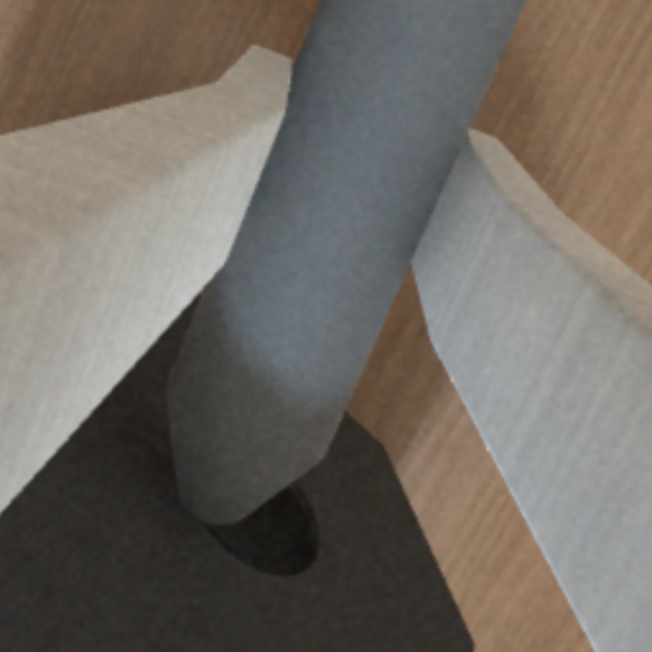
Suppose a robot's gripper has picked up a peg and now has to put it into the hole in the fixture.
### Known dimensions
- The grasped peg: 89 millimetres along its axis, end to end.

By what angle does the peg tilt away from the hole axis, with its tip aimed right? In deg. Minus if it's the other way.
13
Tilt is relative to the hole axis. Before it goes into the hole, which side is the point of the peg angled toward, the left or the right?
It's angled toward the right.
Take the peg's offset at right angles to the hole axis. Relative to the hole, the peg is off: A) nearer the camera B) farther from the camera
A
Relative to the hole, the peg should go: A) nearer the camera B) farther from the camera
B
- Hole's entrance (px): (253, 501)
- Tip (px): (213, 496)
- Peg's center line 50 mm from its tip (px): (346, 178)
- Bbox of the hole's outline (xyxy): [184, 435, 319, 576]
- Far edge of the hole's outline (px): (280, 464)
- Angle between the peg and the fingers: 90°
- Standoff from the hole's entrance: 2 mm
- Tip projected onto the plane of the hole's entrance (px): (203, 508)
